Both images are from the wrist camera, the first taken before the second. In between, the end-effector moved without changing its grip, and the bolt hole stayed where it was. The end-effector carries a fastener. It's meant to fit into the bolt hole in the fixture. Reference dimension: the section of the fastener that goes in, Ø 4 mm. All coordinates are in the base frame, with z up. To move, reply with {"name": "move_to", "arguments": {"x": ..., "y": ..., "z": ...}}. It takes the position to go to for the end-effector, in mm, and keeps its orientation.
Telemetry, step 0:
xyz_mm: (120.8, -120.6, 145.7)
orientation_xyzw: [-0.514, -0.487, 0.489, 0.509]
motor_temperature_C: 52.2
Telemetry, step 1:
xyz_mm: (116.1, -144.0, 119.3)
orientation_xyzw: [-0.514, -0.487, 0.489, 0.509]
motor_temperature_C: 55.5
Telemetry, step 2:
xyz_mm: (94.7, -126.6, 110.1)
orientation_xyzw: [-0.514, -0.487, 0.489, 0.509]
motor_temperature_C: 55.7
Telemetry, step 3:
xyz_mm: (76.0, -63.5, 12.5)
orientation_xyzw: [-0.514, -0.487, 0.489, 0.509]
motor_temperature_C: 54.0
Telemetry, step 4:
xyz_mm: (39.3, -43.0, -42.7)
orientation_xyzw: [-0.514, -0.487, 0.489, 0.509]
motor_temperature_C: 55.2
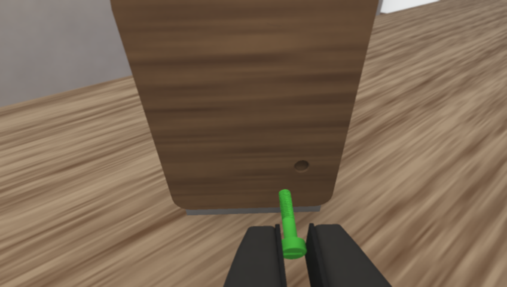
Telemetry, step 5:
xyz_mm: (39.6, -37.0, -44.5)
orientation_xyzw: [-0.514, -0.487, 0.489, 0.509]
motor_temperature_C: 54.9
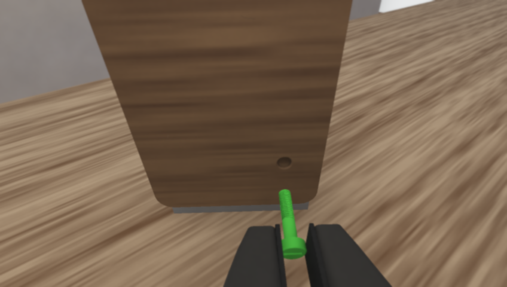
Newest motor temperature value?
54.9 C

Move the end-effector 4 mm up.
{"name": "move_to", "arguments": {"x": 39.6, "y": -37.0, "z": -40.5}}
